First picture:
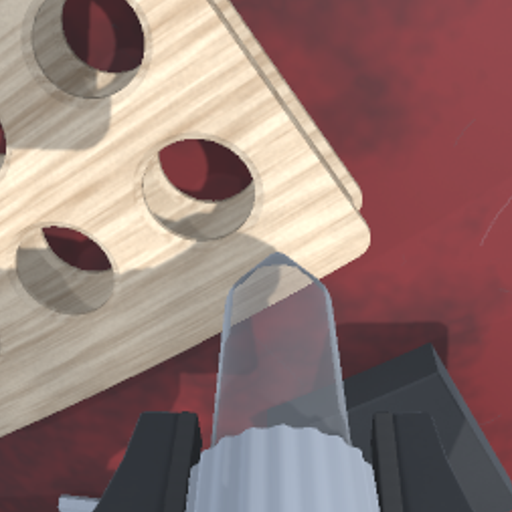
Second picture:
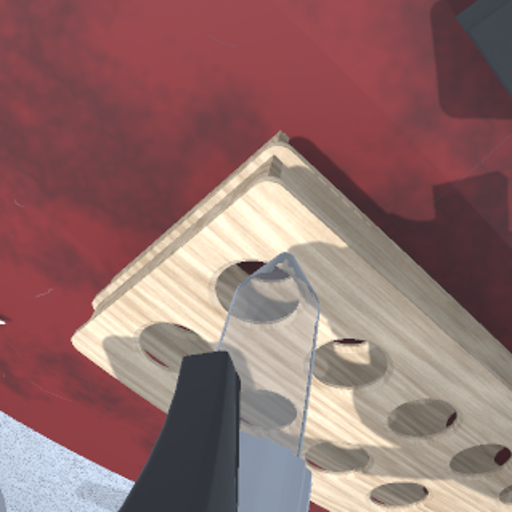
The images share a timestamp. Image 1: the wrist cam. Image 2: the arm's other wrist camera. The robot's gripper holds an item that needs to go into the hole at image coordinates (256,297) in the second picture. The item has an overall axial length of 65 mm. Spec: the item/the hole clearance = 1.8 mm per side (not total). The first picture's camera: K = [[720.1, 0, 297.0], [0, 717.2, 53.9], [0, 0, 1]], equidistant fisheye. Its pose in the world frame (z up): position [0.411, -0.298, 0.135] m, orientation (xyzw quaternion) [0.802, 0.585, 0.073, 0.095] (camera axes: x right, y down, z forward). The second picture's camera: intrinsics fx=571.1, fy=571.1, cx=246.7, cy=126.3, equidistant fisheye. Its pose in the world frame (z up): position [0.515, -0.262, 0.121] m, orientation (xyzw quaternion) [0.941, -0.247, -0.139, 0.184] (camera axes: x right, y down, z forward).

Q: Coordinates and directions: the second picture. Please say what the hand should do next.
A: Move the item 5 mm left and 17 mm away from the camera. Then slide it straight in.
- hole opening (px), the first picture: (197,194)
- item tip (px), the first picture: (277,262)
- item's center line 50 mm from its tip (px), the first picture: (281,482)
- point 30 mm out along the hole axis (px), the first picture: (170,287)
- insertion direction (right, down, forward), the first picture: [-0.01, -0.24, 0.97]
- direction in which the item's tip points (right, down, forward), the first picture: [-0.03, -0.24, 0.97]
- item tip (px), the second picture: (285,260)
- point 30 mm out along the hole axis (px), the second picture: (231,398)
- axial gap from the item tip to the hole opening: 5 mm
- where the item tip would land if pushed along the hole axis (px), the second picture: (288,245)
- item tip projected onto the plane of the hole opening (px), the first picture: (278,247)
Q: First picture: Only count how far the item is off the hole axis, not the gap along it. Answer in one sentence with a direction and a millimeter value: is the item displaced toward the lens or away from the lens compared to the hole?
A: It is displaced 8 mm away from the lens.
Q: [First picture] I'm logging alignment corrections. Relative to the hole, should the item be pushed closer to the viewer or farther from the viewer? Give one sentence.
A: It should be pushed closer to the viewer.
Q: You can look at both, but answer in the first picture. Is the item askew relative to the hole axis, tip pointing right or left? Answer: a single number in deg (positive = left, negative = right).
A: 1
